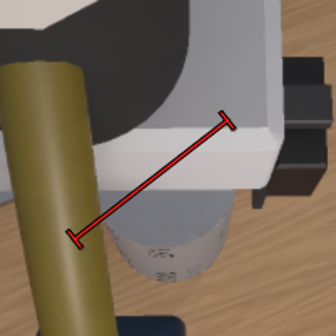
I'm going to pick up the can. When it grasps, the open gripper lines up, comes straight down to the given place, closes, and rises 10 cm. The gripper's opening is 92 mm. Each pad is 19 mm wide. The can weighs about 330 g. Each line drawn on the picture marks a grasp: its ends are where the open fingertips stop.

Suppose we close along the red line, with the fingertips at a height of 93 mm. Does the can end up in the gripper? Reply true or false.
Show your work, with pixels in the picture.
Open fingertips: [74, 239] and [227, 120]
Way in: clear.
The fingers overlap it by 29 mm from their tips.
Width at the pads: 65 mm
Once gripped, the pads press on it head-on.
Weight: about 330 g
Center of mass: [167, 203], 8 mm horizontally from the middle of where it's gripped
The pads can hold that.
Answer: true
